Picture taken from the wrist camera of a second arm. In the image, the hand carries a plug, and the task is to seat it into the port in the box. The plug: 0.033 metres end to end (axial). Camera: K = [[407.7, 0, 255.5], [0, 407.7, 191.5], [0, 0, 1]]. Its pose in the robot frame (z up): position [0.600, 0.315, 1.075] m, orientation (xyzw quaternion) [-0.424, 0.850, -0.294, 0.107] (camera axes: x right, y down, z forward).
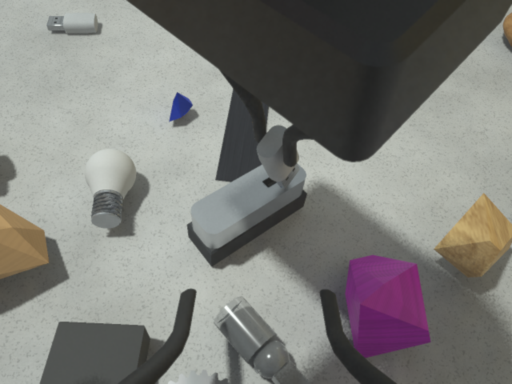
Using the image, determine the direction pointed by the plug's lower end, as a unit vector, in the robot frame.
[-0.05, -0.38, -0.92]

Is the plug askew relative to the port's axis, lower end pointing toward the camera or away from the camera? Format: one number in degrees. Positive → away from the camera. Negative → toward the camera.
+15

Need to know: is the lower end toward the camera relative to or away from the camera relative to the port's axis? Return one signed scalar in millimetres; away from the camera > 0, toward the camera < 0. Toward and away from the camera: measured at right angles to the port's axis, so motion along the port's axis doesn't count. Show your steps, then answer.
Lower end at [289, 177], port at [274, 178]
Gap along the axis ≈ 5.7 mm
Pushed straight in, it lands at [287, 184]
Its miss has a component of 3.2 px toward the camera
Scale that way ≈ 1.62 px/mm
Offset = 3.2 / 1.62 = 2.0 mm
=> -2.0

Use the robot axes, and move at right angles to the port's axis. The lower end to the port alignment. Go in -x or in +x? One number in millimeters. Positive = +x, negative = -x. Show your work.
Move right ≈ -6.5 mm, along [-0.75, -0.66, 0.00]
Move away from the camera ≈ 2.0 mm, along [0.66, -0.75, 0.00]
x: -6.5 × -0.75 + 2.0 × 0.66 = 6.2 mm
=> +6.2

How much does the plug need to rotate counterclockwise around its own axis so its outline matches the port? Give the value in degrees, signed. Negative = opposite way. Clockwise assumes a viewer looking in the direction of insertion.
-13

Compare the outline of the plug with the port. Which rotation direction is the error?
Counterclockwise

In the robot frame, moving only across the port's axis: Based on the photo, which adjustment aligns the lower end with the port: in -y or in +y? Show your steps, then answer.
Move right ≈ -6.5 mm, along [-0.75, -0.66, 0.00]
Move away from the camera ≈ 2.0 mm, along [0.66, -0.75, 0.00]
y: -6.5 × -0.66 + 2.0 × -0.75 = 2.8 mm
=> +y

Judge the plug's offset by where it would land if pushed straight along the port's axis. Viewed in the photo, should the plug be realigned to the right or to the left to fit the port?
Left

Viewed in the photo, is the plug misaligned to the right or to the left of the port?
Right

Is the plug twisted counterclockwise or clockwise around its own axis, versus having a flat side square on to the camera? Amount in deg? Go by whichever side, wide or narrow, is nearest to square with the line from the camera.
counterclockwise, 33°

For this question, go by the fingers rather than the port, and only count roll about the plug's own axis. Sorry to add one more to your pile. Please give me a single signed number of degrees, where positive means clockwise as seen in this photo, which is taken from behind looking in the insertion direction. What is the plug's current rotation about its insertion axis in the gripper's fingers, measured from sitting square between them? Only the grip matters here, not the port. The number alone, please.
-7

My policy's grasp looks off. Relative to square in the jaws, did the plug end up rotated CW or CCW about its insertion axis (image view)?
CCW

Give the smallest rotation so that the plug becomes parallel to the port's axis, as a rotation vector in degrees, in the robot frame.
[22, -3, 0]
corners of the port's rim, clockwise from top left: [261, 181], [281, 170], [287, 176], [268, 188]
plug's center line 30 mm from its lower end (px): [274, 145]
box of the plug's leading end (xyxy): [277, 165, 300, 189]
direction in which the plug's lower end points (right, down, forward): [0.27, 0.40, 0.88]
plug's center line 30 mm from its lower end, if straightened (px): [298, 132]
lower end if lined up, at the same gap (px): [276, 171]
